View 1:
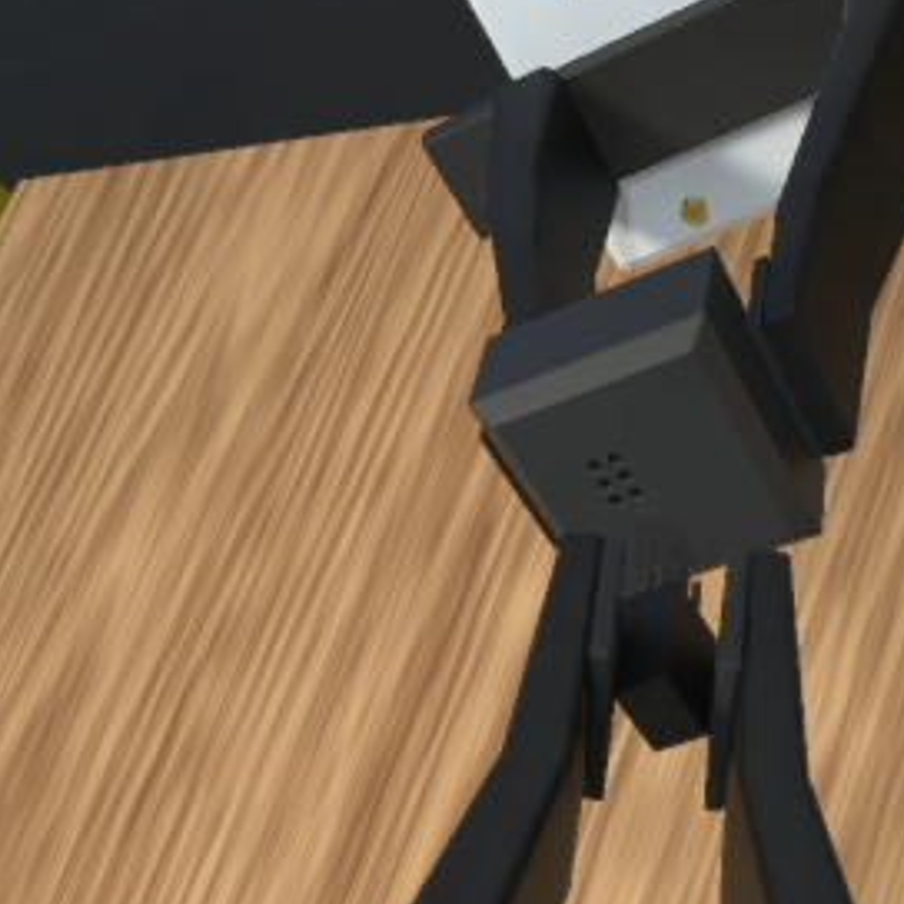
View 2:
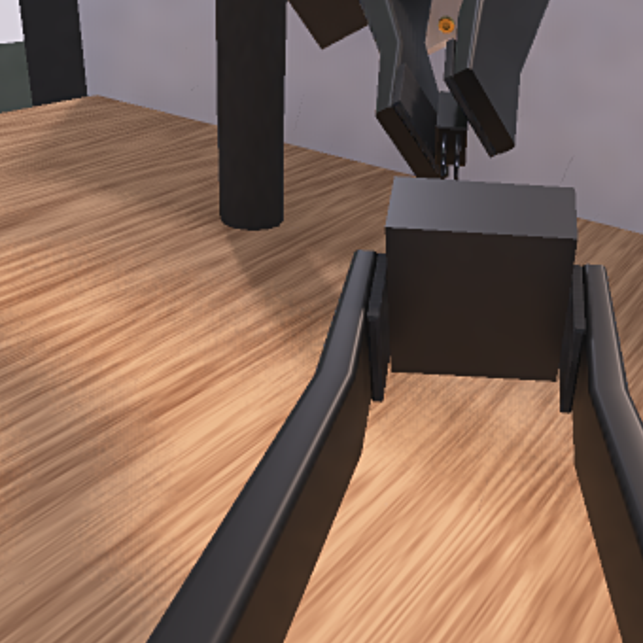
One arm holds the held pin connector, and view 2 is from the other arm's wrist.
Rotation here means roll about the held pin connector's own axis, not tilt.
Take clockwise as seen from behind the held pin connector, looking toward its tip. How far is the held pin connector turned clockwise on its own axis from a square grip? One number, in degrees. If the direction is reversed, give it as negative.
-31.6

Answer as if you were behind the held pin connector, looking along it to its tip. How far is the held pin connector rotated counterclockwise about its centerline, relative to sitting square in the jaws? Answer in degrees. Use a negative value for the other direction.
+31.6

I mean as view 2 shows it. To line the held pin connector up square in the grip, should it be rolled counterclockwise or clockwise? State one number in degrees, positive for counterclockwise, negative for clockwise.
+31.6

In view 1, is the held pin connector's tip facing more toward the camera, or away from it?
away

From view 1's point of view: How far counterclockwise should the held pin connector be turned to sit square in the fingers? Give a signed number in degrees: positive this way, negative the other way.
-31.6
